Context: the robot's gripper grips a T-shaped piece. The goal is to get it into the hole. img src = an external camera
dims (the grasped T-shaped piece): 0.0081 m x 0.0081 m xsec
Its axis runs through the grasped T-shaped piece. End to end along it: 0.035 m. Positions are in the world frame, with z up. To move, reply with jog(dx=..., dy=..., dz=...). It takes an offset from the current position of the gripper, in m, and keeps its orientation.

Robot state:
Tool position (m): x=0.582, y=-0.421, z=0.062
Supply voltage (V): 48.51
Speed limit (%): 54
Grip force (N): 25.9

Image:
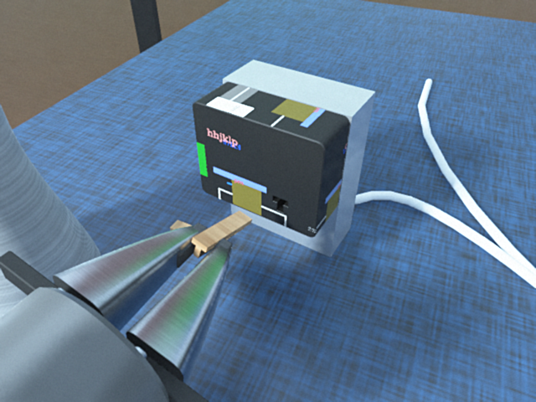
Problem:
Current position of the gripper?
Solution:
x=0.582, y=-0.421, z=0.062
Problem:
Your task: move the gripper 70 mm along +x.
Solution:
jog(dx=0.070, dy=0.000, dz=0.000)
